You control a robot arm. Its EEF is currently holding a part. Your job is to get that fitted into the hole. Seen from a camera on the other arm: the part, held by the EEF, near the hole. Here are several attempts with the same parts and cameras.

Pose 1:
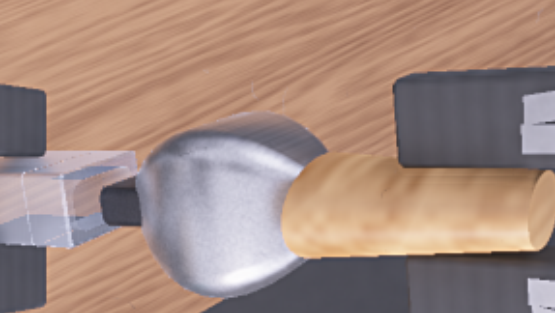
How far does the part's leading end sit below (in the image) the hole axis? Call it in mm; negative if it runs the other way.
0.0
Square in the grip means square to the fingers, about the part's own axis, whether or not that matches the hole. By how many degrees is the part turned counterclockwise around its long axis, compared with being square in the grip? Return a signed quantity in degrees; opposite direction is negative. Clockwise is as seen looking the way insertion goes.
0
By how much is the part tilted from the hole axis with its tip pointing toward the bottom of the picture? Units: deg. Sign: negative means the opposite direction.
0
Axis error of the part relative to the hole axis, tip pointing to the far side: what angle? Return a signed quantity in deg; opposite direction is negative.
0
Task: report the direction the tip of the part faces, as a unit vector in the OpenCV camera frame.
[-0.88, -0.01, 0.48]

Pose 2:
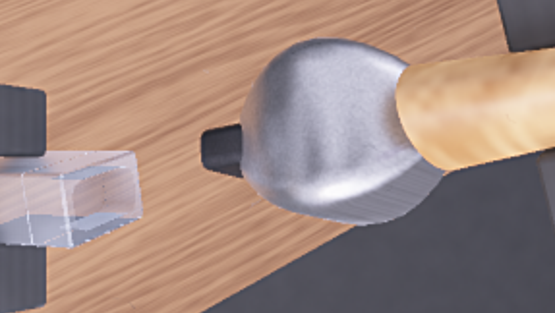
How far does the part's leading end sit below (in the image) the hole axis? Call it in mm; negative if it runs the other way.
-6.1
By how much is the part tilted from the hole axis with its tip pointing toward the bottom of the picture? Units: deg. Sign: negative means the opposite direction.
8
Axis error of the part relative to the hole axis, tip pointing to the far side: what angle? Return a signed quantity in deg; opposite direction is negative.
3
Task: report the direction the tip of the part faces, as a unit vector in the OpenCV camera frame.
[-0.85, 0.13, 0.51]

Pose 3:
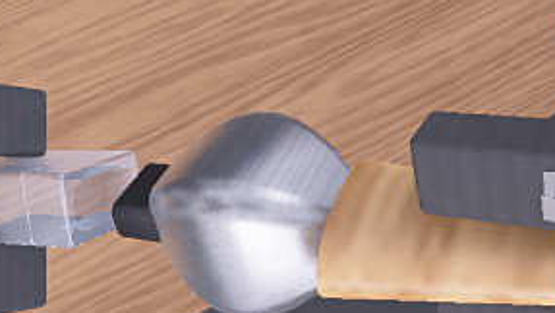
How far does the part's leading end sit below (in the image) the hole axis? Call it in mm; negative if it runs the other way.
0.1
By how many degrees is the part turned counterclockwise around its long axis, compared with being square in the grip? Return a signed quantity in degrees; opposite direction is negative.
1
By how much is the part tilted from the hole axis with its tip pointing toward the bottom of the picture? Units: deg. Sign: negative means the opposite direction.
-5
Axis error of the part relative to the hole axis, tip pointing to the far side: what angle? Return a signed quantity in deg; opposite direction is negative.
-6
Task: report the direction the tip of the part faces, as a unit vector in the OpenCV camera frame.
[-0.92, -0.10, 0.39]

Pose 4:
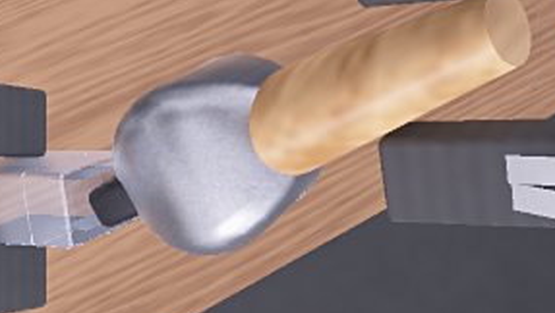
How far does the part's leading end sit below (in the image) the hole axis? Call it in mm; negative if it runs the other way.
-0.2
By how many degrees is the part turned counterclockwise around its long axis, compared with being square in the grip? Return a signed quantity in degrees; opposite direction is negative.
0
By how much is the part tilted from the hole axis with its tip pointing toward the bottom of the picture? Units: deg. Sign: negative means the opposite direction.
19
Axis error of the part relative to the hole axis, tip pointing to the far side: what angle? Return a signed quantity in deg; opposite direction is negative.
7
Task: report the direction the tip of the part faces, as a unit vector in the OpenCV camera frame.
[-0.78, 0.31, 0.54]
